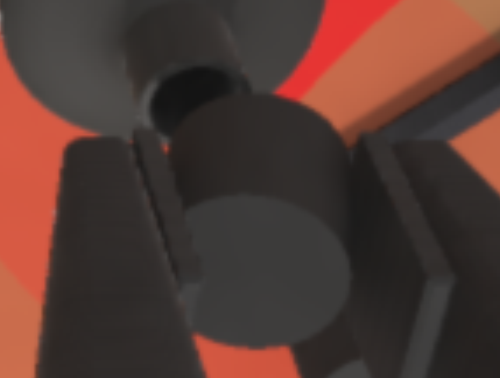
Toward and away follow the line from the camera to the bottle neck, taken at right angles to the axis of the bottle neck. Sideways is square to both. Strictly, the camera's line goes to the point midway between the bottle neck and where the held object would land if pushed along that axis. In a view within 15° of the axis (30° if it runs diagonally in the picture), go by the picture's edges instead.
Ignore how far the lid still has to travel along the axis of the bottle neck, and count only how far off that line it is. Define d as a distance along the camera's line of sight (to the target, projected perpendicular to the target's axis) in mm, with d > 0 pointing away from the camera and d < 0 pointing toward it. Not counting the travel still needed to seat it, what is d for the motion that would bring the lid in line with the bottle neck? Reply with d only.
-3.9
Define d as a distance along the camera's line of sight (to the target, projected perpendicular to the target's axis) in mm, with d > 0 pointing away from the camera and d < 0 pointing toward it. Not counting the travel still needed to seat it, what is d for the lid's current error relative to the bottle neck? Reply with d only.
3.9
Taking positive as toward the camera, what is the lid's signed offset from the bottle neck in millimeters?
-3.9 mm
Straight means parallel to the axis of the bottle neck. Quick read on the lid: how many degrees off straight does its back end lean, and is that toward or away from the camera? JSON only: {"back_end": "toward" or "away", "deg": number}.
{"back_end": "toward", "deg": 6.3}
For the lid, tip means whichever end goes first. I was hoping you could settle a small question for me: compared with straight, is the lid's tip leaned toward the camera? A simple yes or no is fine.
No
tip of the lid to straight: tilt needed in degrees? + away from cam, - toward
-6.3°
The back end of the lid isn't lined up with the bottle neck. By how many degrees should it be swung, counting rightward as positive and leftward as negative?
+13.0°
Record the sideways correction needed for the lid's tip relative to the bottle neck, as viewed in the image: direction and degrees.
Left, 13.0°
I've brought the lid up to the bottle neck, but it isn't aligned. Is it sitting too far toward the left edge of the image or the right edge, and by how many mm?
The right edge, 3.5 mm
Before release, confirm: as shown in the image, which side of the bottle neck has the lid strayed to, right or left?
Right
